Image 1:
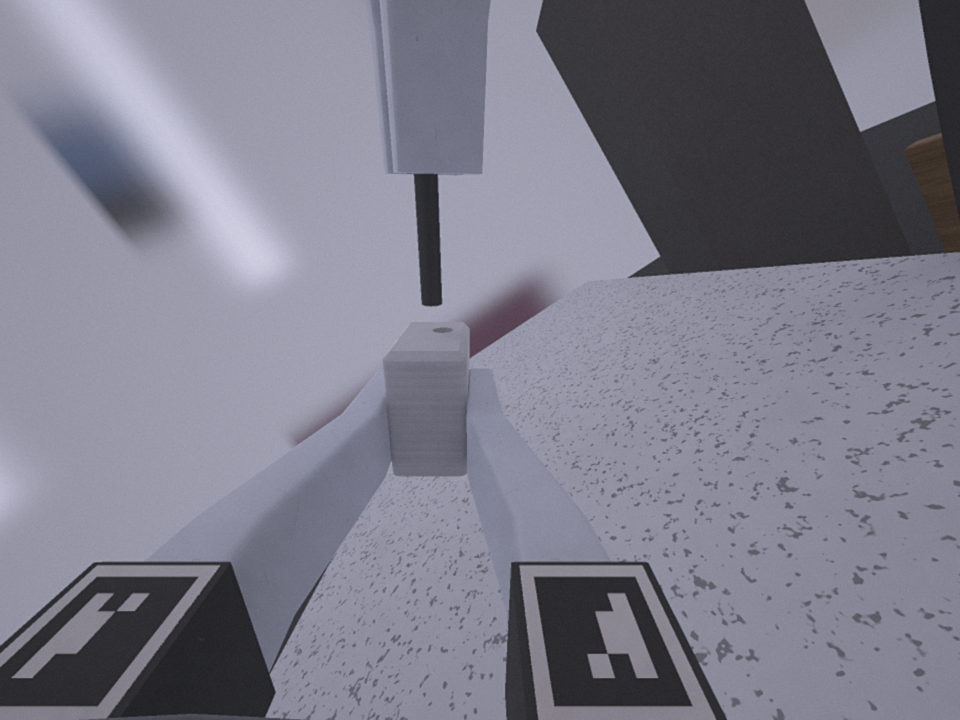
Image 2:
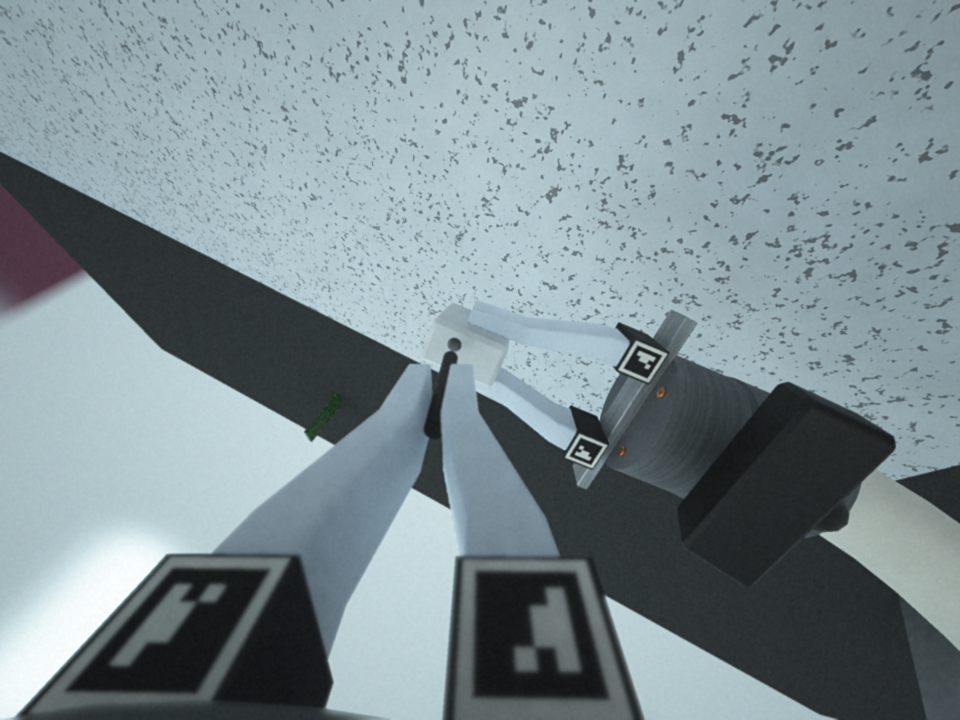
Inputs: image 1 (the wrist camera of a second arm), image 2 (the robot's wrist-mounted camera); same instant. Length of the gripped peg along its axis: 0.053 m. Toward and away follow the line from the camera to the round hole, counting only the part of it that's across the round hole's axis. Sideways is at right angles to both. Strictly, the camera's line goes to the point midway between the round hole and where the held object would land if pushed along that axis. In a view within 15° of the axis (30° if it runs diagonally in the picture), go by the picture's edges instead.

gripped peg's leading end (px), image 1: (431, 303)
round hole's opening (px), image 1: (443, 330)
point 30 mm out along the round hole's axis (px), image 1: (439, 223)
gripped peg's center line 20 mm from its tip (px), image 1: (428, 231)
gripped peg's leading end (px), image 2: (450, 357)
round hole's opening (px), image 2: (454, 344)
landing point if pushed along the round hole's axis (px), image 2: (454, 351)
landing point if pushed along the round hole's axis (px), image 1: (433, 330)

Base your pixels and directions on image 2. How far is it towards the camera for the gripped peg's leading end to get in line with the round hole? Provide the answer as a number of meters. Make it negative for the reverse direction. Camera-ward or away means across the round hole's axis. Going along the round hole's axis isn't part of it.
0.0027

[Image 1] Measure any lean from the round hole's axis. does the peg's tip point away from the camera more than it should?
yes

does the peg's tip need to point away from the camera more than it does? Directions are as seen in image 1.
no
